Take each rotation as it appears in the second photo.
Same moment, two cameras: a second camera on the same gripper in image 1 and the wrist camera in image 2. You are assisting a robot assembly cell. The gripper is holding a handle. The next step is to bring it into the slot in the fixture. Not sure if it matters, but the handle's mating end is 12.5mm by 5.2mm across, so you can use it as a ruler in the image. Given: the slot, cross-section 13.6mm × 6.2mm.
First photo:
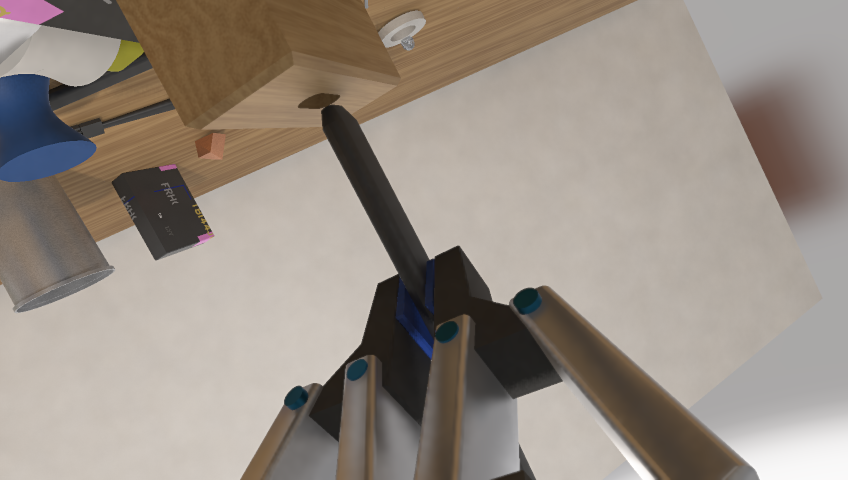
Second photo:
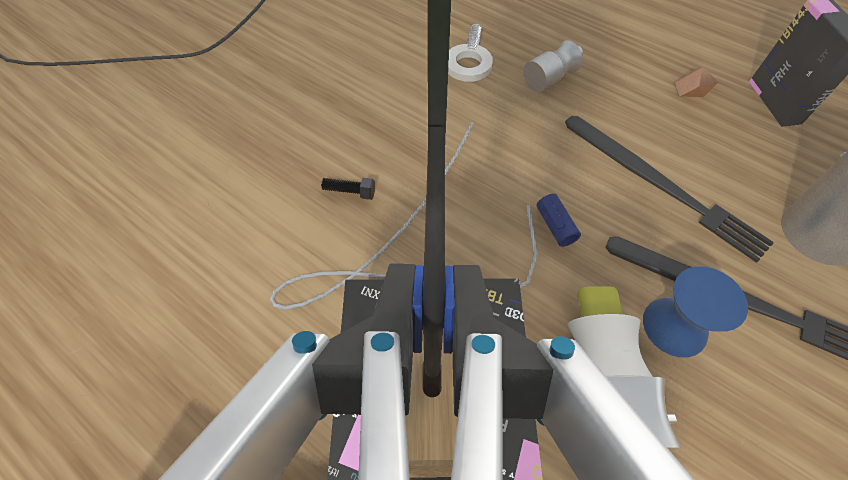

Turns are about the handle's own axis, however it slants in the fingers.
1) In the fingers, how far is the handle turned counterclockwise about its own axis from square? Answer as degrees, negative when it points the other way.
0.0
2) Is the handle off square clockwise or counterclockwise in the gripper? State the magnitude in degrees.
0.0°
